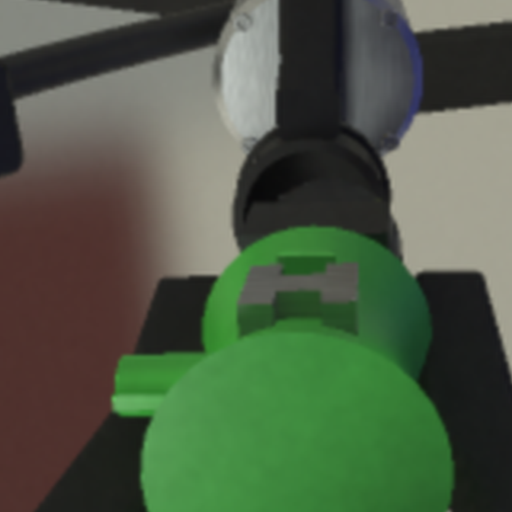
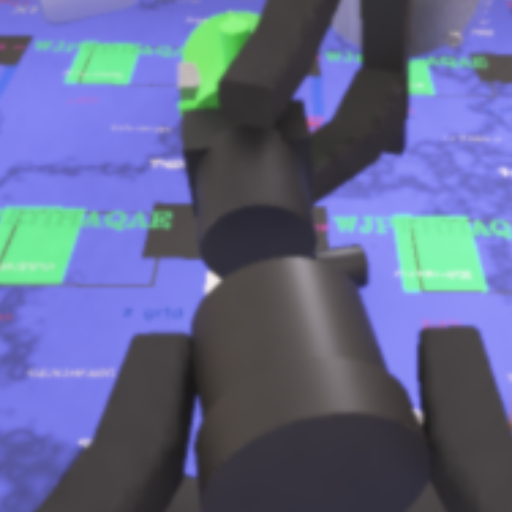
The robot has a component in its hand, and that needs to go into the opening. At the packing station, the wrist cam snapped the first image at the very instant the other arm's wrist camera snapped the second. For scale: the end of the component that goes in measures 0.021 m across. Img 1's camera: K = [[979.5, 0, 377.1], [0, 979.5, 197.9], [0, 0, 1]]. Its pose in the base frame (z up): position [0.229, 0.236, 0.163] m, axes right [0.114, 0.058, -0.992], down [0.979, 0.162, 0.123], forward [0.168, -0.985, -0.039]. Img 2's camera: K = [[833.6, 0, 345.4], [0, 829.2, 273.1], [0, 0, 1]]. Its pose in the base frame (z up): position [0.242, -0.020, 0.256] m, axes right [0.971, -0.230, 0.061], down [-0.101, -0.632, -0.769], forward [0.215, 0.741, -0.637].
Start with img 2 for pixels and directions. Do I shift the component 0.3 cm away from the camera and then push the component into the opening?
Not yet. That move goes the wrong way. Swing the component's rear end 5° left, pivoting on its leading end. Move the component 0.3 cm toward the camera. Then push it straight in.
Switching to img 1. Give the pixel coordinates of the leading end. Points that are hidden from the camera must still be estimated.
[330, 246]
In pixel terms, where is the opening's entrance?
[311, 217]
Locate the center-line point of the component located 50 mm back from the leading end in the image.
[308, 398]
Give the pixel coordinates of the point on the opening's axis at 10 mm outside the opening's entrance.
[309, 229]
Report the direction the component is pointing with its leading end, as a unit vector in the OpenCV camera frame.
[0.00, -0.25, 0.97]
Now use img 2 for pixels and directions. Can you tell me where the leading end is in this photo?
[258, 248]
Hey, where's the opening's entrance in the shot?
[279, 325]
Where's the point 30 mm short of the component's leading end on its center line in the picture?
[248, 150]
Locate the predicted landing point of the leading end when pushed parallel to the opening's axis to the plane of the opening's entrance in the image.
[281, 340]
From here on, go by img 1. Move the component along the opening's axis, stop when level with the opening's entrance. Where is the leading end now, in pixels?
[331, 217]
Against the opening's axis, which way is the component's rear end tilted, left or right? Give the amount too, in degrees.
Left, 2°
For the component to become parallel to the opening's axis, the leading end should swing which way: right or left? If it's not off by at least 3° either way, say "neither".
neither
